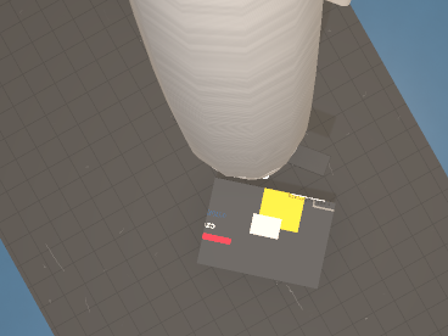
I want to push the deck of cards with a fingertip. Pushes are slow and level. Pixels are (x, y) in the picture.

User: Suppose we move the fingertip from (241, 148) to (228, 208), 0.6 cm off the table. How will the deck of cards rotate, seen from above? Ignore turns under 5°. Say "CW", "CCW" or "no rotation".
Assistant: CCW
